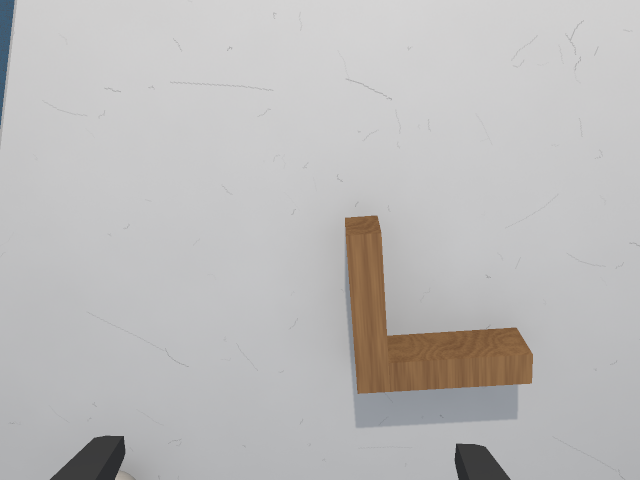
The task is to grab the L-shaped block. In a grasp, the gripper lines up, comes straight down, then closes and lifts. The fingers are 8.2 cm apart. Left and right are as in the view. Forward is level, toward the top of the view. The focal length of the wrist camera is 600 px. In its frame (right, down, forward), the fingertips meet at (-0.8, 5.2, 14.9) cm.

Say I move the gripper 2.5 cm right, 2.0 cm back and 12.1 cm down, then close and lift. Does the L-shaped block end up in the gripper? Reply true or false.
true

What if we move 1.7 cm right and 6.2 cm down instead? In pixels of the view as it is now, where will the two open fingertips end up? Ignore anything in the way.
(234, 328) and (472, 333)

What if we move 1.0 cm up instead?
(111, 470) and (463, 479)

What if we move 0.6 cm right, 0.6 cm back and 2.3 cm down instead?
(175, 412) and (461, 418)

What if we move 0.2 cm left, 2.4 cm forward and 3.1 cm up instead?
(45, 442) and (485, 452)

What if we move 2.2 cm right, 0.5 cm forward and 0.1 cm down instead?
(212, 426) and (547, 434)
